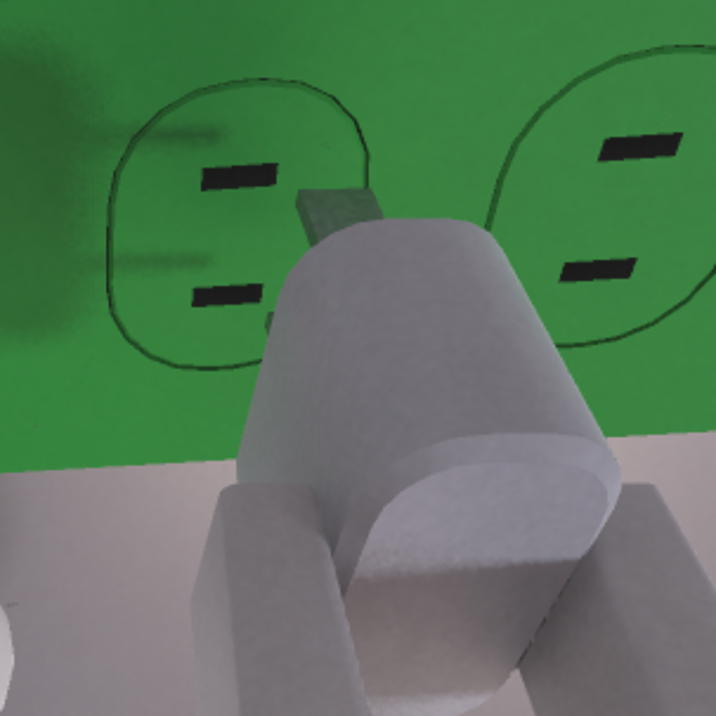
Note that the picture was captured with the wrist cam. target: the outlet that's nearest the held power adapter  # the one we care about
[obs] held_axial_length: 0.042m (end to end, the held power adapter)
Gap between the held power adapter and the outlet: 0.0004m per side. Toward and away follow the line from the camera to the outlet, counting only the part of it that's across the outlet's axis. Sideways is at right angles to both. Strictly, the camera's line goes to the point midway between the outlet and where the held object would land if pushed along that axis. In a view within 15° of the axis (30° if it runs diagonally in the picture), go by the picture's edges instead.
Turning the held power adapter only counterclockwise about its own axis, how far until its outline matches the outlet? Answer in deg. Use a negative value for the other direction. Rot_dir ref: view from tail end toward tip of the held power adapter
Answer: +5
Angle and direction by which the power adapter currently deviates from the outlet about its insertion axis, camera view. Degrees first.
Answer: 5° clockwise
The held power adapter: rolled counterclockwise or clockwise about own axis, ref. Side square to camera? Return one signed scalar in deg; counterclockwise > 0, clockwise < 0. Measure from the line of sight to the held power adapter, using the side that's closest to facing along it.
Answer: -29
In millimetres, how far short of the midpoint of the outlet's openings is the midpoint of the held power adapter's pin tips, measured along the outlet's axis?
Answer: 10 mm
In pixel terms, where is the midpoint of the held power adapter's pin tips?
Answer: (314, 257)
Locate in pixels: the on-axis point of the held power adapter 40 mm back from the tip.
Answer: (435, 586)
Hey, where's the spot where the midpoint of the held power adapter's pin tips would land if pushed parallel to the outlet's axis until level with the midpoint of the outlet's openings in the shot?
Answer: (293, 204)
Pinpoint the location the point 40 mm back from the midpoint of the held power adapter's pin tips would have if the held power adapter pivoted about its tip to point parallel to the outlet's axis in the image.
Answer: (434, 557)
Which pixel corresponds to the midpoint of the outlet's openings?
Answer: (232, 238)
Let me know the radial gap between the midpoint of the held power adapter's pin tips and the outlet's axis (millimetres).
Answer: 6 mm
